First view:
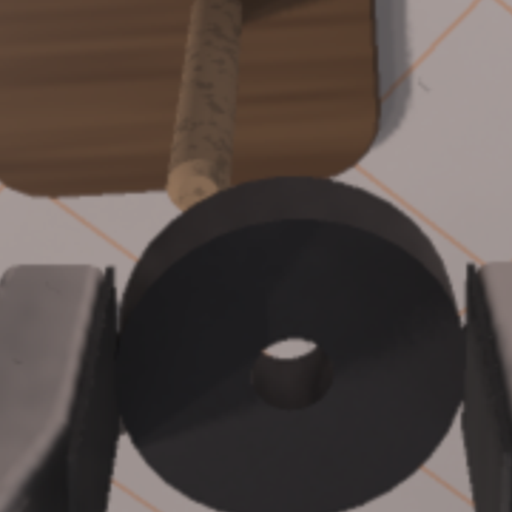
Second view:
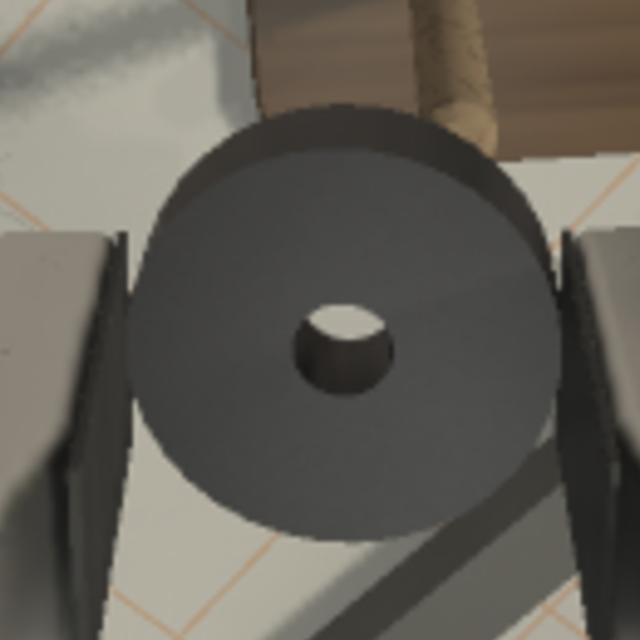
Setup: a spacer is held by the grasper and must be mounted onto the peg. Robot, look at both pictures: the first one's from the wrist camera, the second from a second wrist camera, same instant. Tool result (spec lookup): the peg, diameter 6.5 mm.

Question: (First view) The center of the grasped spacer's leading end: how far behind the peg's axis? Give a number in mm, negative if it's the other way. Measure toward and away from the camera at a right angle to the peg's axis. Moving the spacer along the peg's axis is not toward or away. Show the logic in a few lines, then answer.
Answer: The first view: leading end at (287, 324), peg at (197, 193)
The second view: leading end at (349, 295), peg at (459, 144)
Let g be the gap along the axis, d the offset away from the first view's camera, and s the offset to the right in the first view
s ≈ 9.2 mm
In the first view it looks 10.6 mm out along the axis: 0.5 g + 0.86 d - 0.05 s = 10.6
In the second view it looks 9.6 mm out along the axis: 0.43 g - 0.89 d - 0.16 s = 9.6
Solving: g = 23.8 mm, d = -1.0 mm
So: -1.0
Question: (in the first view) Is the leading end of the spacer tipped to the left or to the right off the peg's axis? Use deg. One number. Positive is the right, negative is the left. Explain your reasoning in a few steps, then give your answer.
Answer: Leading end at (287, 324)
10 mm back along its center line: (294, 394)
If it were straight, that would be at (287, 394)
The difference has a component of 7.0 px to the right
At about 11.99 px/mm, that's 7.0 / 11.99 = 0.6 mm
Its rear end leans asin(0.6 / 10) = 3° that way, so its leading end points to the left
So: -3
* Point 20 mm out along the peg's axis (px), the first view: (186, 306)
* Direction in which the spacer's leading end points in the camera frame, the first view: [-0.09, -0.30, 0.95]
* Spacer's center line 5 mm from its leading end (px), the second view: (344, 332)
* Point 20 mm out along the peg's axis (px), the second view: (474, 263)
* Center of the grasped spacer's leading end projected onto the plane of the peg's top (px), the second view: (348, 149)
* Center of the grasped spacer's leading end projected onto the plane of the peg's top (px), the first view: (288, 189)
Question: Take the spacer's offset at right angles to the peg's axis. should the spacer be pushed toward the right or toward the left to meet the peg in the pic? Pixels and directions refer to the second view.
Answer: toward the right
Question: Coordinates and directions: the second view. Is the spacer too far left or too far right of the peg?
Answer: left
